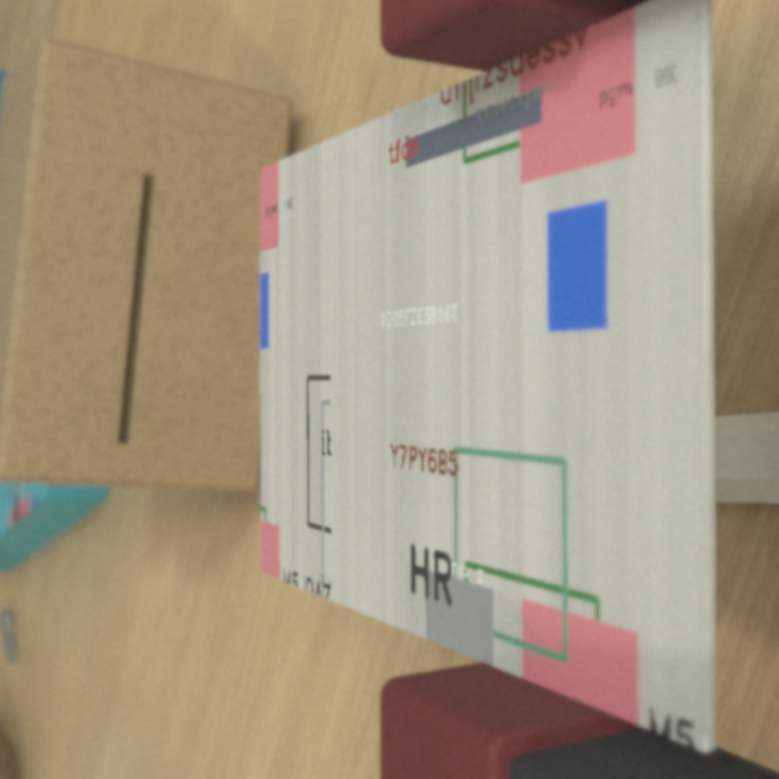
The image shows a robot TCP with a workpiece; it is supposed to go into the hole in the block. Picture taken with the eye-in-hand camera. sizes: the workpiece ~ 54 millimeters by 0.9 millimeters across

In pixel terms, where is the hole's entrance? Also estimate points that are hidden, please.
(137, 308)
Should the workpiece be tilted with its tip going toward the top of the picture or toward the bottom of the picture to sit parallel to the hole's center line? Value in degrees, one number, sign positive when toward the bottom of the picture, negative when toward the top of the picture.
0
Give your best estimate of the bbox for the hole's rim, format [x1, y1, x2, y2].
[119, 175, 155, 442]
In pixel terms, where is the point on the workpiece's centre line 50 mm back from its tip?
(451, 367)
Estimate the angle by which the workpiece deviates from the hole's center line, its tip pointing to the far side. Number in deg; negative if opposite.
+2
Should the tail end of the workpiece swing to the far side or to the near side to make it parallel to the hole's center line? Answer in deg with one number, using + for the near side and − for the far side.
-2
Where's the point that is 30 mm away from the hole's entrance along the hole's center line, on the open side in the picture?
(186, 297)
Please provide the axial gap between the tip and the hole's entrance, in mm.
87 mm
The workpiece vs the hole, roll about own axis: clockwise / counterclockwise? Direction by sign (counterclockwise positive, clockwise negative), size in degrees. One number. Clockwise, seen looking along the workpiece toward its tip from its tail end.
+6
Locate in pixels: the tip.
(263, 370)
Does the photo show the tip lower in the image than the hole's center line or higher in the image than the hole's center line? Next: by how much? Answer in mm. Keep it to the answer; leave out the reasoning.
lower, 13 mm
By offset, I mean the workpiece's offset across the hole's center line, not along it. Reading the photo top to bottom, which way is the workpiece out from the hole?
Toward the bottom
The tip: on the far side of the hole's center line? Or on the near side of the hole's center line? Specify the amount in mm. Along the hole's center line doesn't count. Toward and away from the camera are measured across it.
near side, 11 mm
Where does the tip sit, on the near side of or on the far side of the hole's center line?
near side
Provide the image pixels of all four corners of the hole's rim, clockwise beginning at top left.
(145, 175), (155, 177), (129, 442), (119, 441)
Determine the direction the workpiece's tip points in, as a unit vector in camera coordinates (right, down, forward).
[-0.53, 0.01, 0.85]
